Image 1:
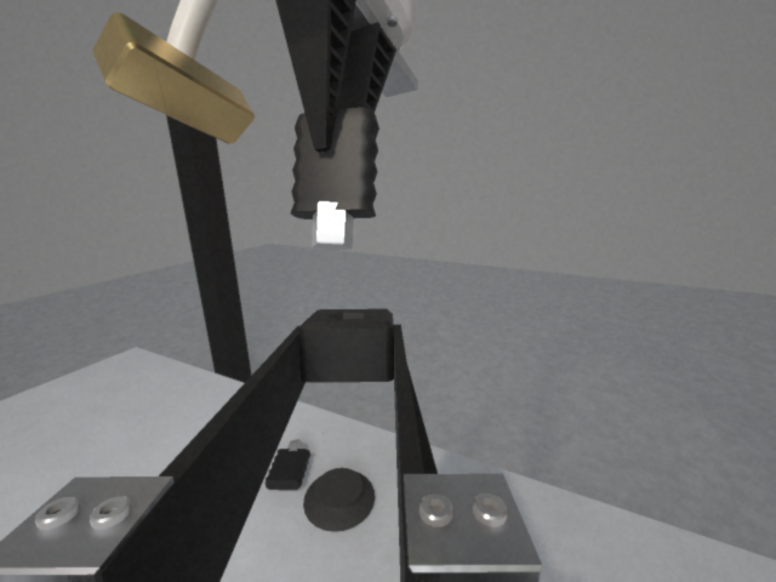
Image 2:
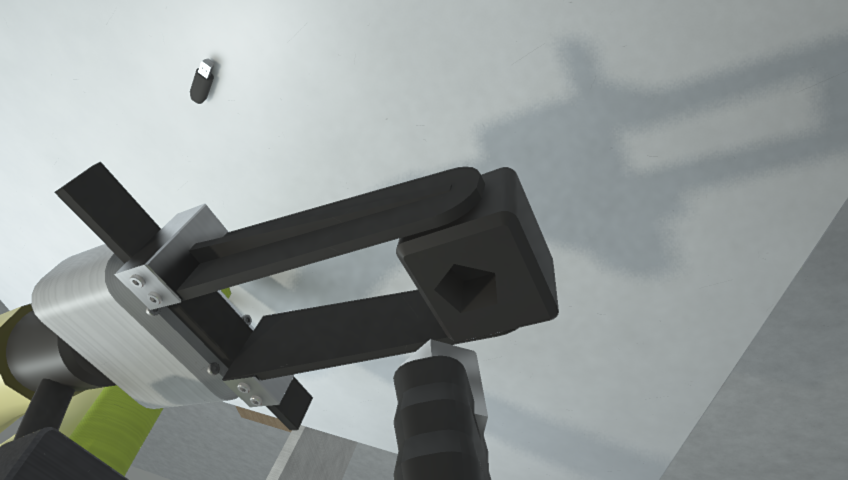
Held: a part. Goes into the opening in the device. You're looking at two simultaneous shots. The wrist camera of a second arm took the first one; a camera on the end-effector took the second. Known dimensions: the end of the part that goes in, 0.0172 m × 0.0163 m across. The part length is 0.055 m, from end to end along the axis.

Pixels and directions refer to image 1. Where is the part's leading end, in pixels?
(331, 247)
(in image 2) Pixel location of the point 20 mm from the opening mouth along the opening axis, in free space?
(462, 345)
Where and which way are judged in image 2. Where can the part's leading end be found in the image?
(439, 366)
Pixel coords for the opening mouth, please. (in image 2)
(468, 289)
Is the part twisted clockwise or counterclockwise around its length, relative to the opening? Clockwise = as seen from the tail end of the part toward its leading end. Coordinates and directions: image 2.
Clockwise
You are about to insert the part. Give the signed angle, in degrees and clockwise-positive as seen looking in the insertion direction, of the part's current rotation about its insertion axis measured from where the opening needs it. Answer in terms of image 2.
+12.9°
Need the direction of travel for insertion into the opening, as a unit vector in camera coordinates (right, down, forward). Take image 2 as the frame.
[0.14, -0.59, 0.79]
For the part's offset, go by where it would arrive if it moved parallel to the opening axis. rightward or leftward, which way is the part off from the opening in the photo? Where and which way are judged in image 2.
leftward
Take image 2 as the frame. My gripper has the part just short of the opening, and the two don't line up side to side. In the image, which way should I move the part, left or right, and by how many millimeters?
Right, 4.7 mm
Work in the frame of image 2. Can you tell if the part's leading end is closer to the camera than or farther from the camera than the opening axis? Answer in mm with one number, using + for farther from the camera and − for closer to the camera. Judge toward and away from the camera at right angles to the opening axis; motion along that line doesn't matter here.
-3.4
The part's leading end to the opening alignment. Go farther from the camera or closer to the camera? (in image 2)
Farther
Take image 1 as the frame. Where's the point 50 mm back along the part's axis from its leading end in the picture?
(336, 129)
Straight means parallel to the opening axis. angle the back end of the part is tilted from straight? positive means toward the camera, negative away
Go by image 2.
+2.6°
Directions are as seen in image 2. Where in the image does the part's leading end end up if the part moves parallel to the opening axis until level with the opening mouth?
(451, 277)
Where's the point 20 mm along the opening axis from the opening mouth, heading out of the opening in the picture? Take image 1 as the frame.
(345, 270)
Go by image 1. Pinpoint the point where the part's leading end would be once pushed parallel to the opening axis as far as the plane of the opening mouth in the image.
(334, 317)
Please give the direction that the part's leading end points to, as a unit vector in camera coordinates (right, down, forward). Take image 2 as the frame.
[-0.05, -0.57, 0.82]
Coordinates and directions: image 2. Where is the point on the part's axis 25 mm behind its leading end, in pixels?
(450, 475)
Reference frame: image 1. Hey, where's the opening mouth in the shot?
(346, 315)
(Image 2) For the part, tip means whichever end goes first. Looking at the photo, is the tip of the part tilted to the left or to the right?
To the left.
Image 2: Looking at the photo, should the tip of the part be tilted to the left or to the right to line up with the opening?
To the right.
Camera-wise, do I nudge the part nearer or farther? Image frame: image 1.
farther
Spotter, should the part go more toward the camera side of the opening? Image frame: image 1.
No
